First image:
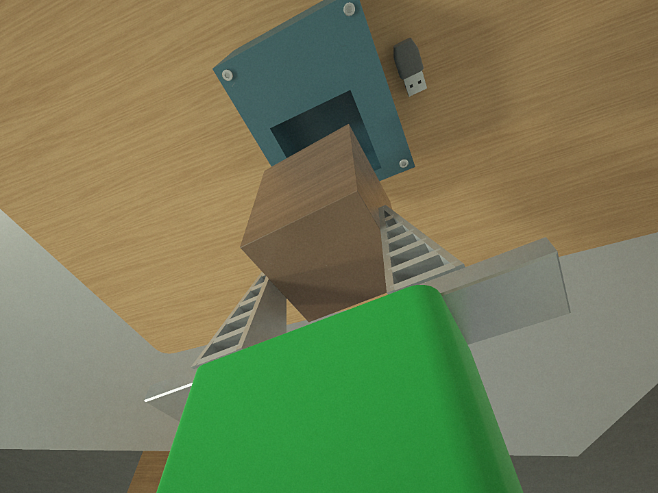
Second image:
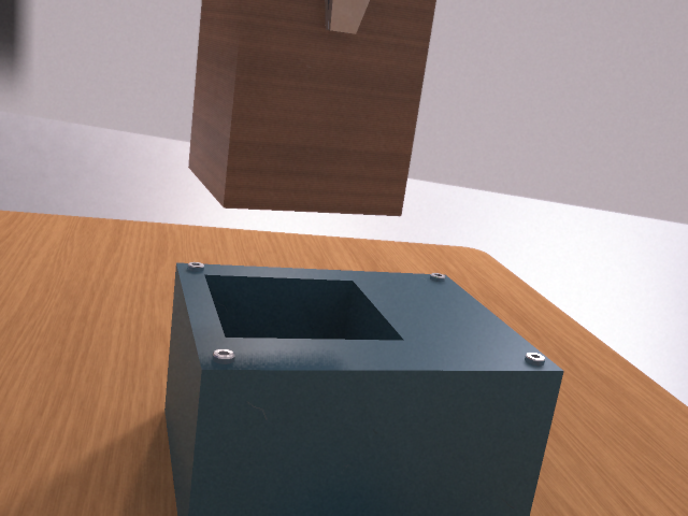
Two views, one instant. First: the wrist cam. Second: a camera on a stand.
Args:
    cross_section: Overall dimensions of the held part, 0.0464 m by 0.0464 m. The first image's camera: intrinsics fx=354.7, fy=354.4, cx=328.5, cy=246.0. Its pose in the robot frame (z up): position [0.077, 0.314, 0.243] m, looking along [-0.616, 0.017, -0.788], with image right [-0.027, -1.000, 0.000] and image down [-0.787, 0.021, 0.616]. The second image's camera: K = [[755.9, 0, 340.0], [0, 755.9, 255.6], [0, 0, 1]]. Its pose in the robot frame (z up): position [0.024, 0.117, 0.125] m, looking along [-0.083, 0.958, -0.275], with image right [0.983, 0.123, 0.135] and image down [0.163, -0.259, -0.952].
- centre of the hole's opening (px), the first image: (327, 148)
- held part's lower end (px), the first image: (329, 186)
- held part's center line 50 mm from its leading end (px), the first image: (329, 248)
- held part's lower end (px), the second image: (288, 191)
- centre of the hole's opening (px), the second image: (297, 305)
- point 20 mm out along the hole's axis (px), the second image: (306, 237)
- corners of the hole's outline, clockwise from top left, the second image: (204, 274), (352, 280), (404, 340), (225, 337)
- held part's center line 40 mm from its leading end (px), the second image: (306, 39)
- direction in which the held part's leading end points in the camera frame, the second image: [-0.13, 0.95, 0.27]
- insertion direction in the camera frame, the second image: [-0.13, 0.95, 0.27]
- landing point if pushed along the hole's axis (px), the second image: (275, 302)
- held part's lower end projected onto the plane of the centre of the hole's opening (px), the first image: (329, 159)
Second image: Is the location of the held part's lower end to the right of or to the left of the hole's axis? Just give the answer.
left
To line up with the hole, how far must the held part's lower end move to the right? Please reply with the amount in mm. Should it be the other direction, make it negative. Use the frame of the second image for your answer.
6
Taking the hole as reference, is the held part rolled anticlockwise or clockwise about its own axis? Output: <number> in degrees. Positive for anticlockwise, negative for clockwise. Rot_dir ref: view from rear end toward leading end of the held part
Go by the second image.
4.9
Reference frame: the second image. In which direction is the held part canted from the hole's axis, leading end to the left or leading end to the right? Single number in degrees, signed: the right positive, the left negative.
0.0
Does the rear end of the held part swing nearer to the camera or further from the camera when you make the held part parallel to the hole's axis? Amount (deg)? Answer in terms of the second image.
0.0 degrees
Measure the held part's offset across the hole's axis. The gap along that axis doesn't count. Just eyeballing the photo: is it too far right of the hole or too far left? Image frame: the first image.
It's too far right.
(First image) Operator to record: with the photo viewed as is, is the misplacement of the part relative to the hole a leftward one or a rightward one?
Rightward
